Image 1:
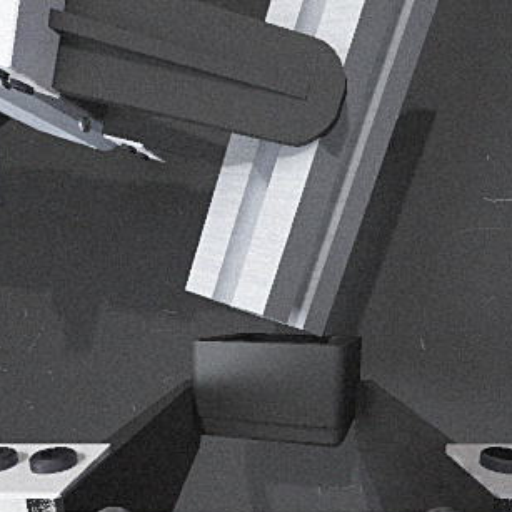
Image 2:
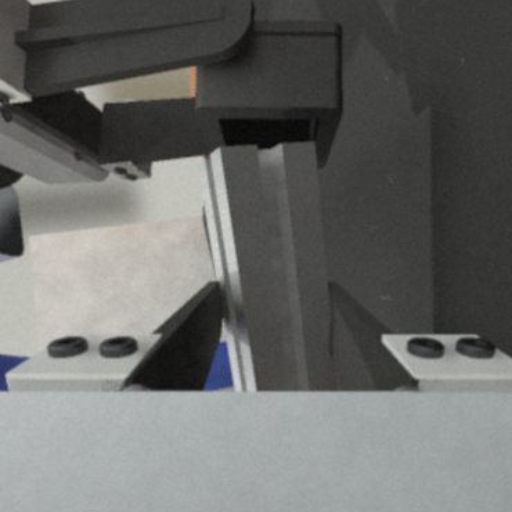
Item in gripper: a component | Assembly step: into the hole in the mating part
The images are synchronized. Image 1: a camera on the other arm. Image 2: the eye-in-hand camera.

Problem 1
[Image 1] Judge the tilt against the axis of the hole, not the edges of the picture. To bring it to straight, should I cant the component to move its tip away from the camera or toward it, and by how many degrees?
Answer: Tip away from the camera, 2.5°
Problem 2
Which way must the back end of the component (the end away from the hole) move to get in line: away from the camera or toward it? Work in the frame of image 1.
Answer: Toward it
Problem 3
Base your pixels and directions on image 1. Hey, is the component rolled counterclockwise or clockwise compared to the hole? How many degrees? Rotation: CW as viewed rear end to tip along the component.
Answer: Clockwise, 21.6°
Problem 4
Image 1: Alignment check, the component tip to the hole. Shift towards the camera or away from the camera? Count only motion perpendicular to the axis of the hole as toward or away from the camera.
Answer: Away
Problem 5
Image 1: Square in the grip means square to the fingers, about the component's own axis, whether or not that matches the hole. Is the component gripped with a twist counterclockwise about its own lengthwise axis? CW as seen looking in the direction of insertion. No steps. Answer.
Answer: No
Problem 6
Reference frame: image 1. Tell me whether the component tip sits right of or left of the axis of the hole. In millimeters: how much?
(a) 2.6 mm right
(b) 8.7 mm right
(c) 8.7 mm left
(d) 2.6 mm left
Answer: c
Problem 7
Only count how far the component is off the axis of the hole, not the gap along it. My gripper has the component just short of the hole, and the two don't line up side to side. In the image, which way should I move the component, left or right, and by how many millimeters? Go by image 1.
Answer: Right, 8.7 mm
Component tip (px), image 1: (255, 313)
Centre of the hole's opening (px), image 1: (284, 338)
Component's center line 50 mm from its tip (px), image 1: (311, 140)
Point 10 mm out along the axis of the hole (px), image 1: (284, 304)
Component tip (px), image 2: (252, 154)
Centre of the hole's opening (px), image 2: (269, 143)
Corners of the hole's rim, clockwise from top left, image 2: (217, 118), (320, 119), (310, 162), (229, 162)
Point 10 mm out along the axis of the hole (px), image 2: (269, 171)
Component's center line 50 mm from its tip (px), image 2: (271, 301)
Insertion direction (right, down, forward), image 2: [0.00, -1.00, 0.03]
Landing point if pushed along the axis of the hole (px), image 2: (252, 132)
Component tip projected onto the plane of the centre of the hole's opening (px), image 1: (255, 338)
